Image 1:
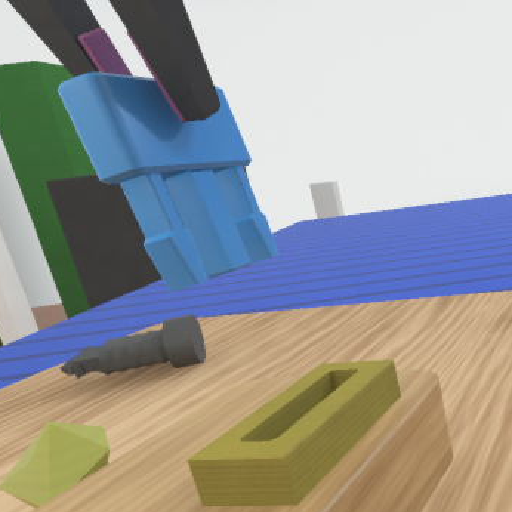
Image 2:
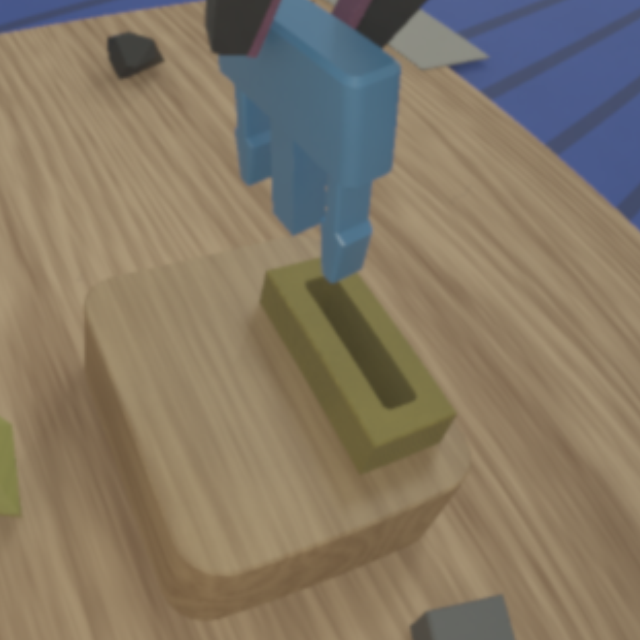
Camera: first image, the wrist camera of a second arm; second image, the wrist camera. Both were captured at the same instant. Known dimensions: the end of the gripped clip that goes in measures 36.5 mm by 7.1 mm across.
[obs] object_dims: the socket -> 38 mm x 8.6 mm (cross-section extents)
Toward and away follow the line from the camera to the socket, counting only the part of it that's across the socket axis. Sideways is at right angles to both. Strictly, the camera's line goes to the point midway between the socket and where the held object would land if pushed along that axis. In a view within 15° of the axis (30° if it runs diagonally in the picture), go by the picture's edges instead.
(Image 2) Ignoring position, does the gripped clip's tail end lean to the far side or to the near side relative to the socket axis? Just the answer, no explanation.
near side

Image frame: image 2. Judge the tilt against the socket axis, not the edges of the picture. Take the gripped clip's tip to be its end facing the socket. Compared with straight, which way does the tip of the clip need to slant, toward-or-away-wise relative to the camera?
Toward the camera

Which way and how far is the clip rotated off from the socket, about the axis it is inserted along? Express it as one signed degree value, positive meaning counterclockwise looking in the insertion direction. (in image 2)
+4°

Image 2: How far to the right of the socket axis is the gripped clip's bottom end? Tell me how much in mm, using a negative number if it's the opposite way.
-18.5

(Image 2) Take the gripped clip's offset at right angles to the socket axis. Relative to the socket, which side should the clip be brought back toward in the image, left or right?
Right

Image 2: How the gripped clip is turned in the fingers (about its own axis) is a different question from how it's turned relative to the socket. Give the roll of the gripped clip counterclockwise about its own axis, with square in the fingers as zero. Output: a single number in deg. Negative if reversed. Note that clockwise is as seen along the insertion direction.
15
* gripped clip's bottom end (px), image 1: (230, 271)
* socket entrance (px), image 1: (305, 401)
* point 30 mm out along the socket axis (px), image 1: (272, 274)
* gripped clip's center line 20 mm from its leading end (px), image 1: (193, 187)
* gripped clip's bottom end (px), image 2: (298, 219)
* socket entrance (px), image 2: (358, 337)
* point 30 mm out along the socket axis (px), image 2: (395, 229)
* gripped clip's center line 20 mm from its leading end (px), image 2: (299, 132)
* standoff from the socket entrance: 29.9 mm
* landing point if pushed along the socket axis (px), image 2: (273, 327)
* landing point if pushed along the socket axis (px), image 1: (263, 388)

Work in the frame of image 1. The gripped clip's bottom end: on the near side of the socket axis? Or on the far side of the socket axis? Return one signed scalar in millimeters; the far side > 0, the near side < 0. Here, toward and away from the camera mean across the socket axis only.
17.2

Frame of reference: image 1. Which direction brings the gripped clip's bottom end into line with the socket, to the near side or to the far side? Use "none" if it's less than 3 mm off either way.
near side
